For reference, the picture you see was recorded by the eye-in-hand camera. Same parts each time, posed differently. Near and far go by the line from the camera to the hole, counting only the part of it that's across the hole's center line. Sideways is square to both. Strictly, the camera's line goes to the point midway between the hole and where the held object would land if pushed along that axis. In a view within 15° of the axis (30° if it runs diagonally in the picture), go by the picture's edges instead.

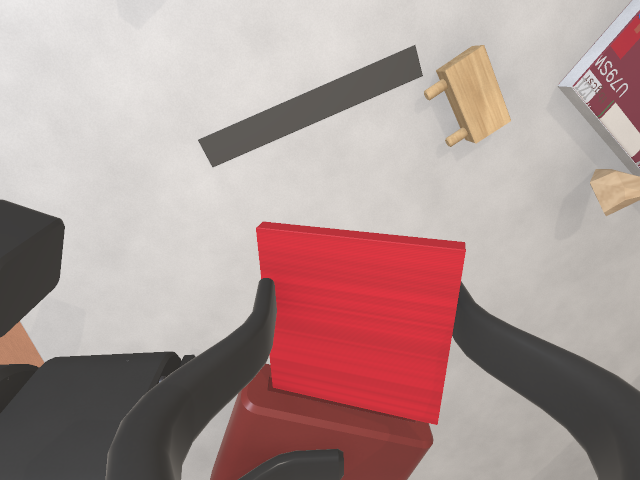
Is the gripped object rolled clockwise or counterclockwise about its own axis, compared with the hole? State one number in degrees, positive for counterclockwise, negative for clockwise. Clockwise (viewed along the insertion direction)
-18
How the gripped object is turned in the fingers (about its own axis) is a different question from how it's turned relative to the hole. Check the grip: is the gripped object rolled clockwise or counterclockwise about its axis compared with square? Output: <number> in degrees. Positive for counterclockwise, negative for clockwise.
-18
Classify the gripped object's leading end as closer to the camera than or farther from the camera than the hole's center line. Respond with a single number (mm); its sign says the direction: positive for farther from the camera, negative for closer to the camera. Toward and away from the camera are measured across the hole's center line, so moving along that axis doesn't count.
-9
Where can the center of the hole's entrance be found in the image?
(344, 399)
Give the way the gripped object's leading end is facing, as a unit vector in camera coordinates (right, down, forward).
[0.02, 0.90, 0.44]

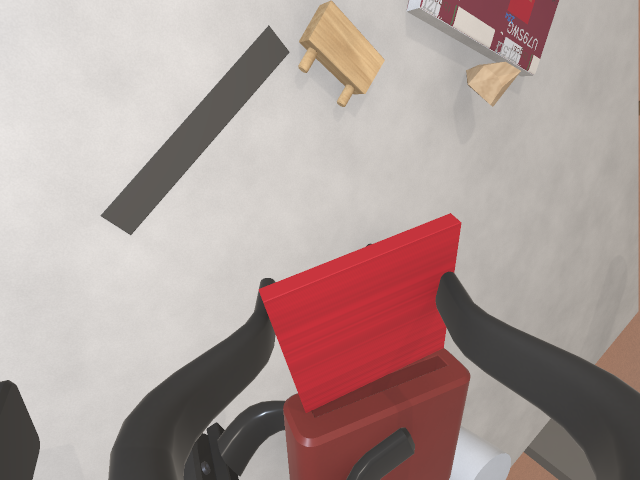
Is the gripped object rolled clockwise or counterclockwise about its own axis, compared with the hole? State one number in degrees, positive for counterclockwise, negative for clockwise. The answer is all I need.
-3
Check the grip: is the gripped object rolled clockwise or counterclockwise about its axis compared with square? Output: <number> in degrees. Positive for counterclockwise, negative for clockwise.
20
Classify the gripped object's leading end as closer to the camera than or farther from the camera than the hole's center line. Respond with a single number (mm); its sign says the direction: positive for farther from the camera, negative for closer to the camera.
-2
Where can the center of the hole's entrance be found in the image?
(381, 383)
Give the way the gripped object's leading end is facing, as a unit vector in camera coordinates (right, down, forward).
[0.14, 0.73, 0.67]

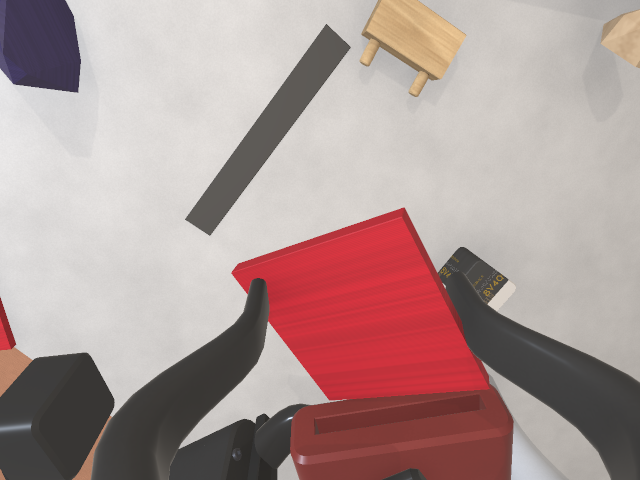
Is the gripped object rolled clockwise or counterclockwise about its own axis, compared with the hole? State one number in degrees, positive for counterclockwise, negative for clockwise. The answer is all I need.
-21
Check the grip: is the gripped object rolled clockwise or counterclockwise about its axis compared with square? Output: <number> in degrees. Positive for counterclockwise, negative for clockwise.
-21
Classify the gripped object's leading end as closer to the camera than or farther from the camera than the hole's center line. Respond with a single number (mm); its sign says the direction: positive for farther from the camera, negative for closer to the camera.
2
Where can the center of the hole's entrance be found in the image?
(398, 413)
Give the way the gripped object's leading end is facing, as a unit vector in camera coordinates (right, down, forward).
[0.49, 0.78, 0.38]

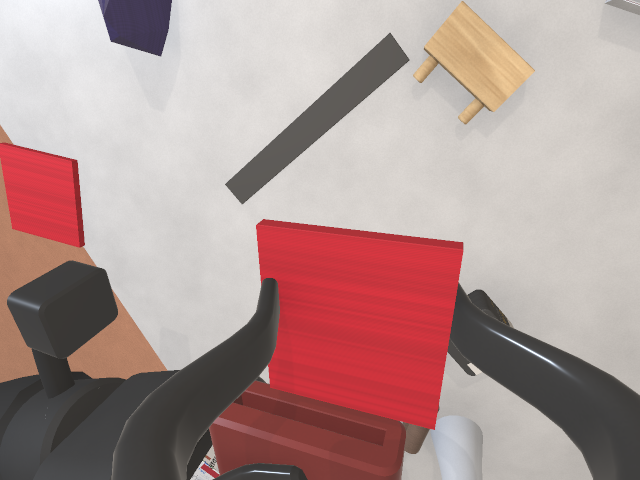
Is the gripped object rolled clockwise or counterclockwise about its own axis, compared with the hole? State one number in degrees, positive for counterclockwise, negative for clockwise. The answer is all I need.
1
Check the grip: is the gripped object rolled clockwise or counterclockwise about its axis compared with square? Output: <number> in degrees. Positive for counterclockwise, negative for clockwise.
-20
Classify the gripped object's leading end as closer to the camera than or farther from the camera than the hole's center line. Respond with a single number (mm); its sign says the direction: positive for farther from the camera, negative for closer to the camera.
-5
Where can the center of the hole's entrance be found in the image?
(305, 415)
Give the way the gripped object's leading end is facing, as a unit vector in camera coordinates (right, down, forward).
[0.01, 0.91, 0.41]

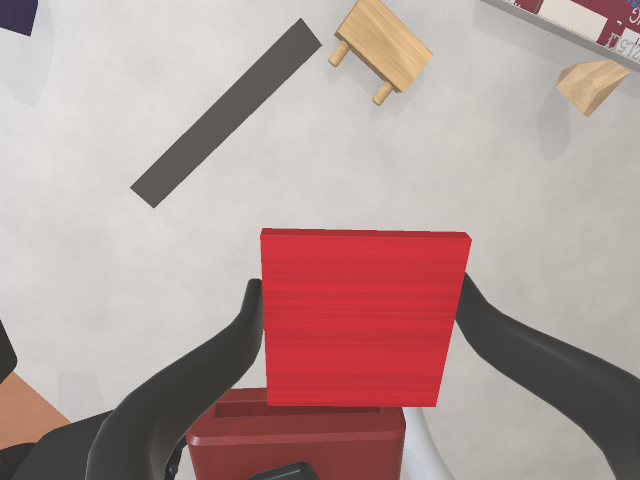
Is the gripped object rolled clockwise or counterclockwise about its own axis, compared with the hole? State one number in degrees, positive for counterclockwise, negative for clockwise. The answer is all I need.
-1
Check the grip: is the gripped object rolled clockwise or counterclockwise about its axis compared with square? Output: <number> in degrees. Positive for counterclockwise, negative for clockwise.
-1
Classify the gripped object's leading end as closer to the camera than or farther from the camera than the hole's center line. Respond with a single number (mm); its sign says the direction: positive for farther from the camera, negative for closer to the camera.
-1
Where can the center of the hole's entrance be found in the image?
(299, 406)
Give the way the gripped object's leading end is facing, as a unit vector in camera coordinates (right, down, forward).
[-0.03, 0.90, 0.43]

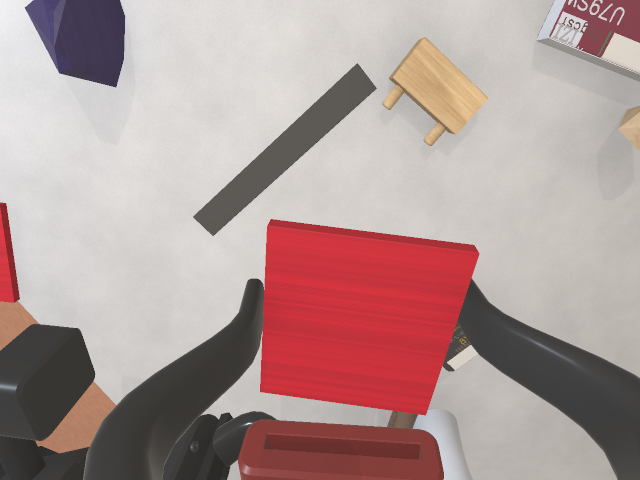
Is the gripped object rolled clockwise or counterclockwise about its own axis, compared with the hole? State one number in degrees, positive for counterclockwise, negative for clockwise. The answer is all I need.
0
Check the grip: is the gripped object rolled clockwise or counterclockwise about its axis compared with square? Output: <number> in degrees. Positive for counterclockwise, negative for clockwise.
-6
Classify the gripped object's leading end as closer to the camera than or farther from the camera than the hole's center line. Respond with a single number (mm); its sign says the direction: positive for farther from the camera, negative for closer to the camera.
0
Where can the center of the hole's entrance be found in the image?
(342, 445)
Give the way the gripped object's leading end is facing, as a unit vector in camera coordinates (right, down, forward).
[-0.10, 0.89, 0.45]

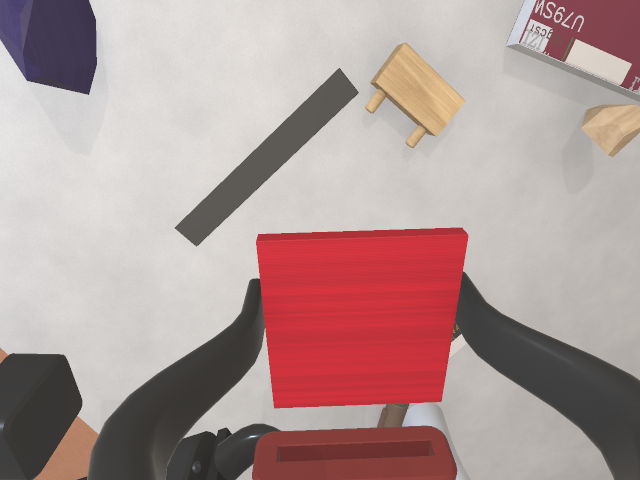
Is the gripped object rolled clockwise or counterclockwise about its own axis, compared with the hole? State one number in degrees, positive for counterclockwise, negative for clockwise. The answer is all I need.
0
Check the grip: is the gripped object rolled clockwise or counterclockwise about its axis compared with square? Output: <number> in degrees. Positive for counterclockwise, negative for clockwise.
0
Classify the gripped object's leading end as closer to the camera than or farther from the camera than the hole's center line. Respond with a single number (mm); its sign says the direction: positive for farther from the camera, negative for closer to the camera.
0
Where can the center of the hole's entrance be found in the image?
(355, 450)
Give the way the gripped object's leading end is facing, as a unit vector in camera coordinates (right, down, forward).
[0.02, 0.90, 0.44]

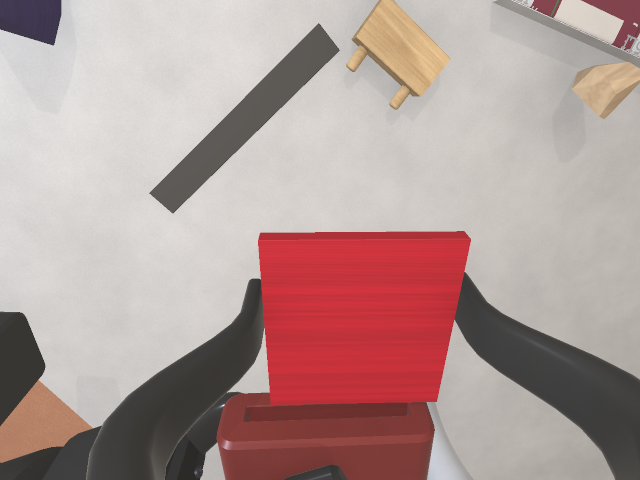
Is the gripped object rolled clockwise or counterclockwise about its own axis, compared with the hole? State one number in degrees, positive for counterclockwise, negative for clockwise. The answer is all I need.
0
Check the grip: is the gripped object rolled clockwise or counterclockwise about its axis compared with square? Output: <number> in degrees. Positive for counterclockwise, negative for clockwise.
0
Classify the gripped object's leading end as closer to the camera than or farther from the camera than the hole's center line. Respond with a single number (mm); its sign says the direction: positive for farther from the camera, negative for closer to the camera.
1
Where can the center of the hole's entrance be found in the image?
(328, 410)
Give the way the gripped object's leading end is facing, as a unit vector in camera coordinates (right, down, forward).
[-0.01, 0.89, 0.46]
